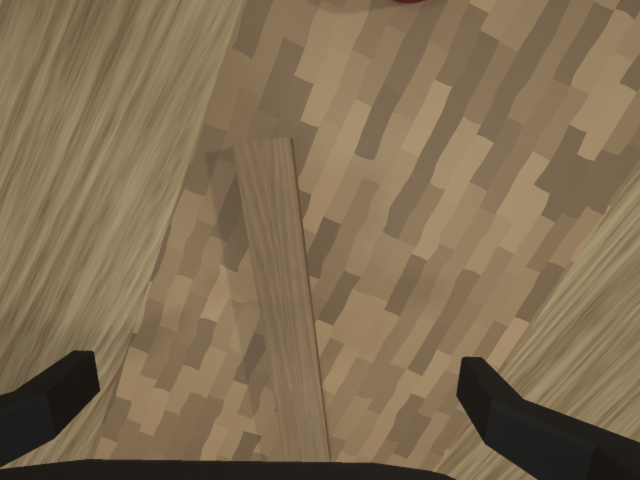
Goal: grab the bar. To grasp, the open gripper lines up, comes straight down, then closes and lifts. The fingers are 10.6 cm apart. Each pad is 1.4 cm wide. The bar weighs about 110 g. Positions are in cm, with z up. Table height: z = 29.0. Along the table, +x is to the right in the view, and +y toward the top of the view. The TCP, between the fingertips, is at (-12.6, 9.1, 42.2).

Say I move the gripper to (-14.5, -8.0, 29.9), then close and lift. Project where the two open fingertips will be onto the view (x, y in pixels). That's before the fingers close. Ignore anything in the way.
(213, 460) and (347, 461)

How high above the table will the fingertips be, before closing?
0.9 cm

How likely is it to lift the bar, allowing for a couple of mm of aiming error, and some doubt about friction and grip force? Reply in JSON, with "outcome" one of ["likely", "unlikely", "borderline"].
{"outcome": "likely"}

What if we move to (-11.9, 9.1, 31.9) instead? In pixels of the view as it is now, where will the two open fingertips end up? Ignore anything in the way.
(223, 262) and (399, 265)

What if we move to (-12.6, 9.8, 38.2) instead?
(159, 294) and (419, 299)

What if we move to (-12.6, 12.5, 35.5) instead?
(180, 217) and (405, 221)
